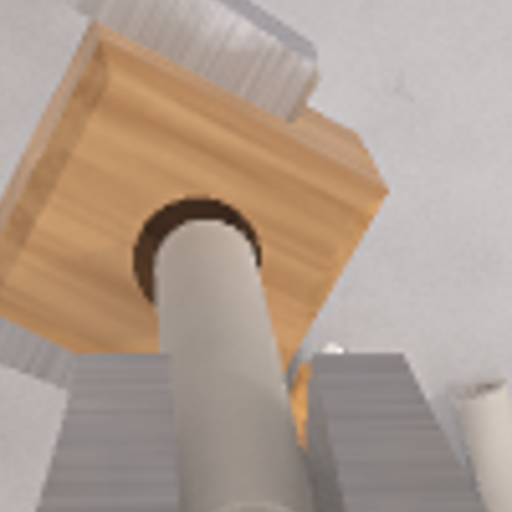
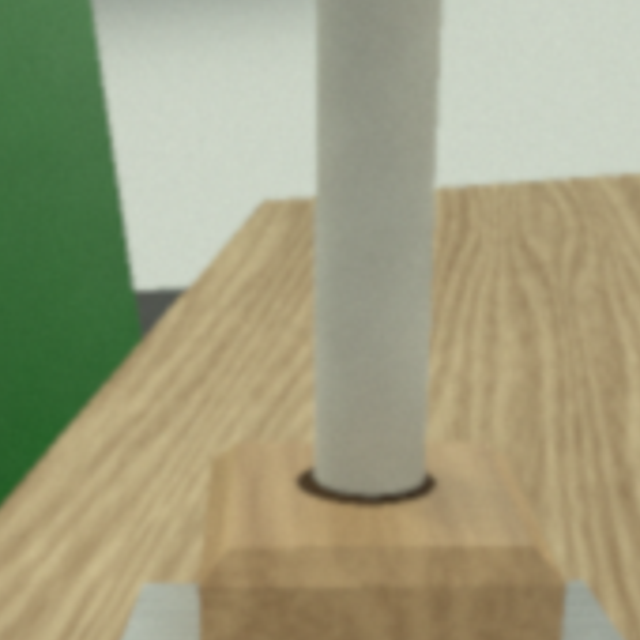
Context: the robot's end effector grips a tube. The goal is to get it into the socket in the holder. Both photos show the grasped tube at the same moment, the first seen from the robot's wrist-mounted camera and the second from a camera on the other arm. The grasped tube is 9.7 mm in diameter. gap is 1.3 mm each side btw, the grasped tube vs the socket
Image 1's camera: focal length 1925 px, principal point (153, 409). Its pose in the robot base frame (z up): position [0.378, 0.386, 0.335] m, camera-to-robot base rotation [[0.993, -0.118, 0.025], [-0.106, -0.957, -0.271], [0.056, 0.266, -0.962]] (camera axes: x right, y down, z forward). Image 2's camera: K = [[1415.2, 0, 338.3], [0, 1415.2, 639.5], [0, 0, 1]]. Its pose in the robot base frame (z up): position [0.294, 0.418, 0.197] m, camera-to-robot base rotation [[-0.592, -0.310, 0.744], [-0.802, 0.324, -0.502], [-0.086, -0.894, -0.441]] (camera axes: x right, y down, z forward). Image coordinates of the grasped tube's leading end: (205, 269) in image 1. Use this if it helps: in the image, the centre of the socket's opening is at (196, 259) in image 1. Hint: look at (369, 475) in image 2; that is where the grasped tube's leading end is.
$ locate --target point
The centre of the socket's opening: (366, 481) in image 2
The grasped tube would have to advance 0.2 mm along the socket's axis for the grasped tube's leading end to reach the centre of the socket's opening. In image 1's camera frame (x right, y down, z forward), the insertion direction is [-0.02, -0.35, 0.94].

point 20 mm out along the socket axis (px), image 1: (205, 324)
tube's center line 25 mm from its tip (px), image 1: (218, 353)
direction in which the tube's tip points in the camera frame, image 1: [-0.02, -0.35, 0.94]
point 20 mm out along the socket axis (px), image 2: (370, 249)
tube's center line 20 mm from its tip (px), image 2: (374, 244)
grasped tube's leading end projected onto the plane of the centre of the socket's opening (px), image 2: (369, 477)
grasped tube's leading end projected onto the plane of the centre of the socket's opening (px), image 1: (205, 268)
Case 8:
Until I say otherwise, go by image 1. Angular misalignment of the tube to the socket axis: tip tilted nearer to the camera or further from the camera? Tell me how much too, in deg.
0.1 degrees further
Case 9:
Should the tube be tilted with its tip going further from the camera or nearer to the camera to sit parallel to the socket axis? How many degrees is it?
0.1 degrees nearer
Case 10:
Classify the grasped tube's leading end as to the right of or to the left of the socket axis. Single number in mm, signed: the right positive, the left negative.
+0.7
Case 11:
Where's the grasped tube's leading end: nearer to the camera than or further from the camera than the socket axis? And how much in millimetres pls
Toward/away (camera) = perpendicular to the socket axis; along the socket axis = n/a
1.0 mm further
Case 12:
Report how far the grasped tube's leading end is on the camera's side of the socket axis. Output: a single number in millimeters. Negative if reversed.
-1.0
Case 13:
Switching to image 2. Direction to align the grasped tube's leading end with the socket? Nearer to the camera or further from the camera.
nearer
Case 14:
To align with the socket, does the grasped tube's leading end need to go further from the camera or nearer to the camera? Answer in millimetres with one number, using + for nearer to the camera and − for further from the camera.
+1.2
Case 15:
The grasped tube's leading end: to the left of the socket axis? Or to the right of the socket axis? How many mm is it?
0.3 mm right
